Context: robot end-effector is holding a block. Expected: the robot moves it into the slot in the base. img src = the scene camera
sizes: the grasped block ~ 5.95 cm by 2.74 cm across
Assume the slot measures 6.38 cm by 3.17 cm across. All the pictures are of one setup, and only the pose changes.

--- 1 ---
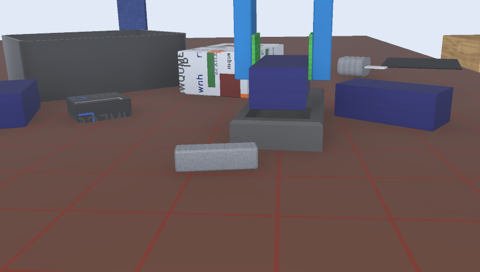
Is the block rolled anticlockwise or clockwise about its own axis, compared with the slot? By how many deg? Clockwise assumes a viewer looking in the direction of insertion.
0°

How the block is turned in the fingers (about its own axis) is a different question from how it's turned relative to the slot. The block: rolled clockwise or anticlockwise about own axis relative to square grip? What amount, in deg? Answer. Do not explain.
0°

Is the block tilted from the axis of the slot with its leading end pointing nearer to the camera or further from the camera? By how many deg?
0°
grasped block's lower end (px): (282, 97)

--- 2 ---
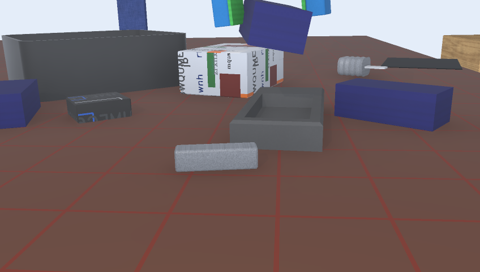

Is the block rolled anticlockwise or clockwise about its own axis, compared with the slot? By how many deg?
15° anticlockwise

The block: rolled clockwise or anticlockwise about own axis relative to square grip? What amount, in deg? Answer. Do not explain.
26° anticlockwise

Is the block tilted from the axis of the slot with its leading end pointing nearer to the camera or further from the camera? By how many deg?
2° further
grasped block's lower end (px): (267, 41)

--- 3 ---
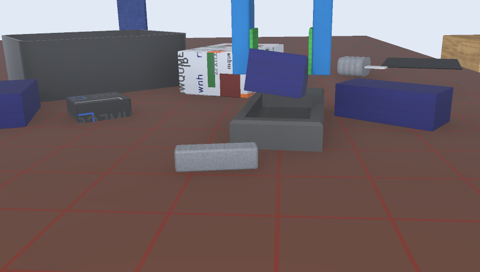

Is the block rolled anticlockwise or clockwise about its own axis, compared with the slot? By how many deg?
1° clockwise

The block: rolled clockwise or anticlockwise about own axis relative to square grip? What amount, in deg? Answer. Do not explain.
0°

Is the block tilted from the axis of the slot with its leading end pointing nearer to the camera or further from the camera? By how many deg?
8° nearer
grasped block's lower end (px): (278, 93)
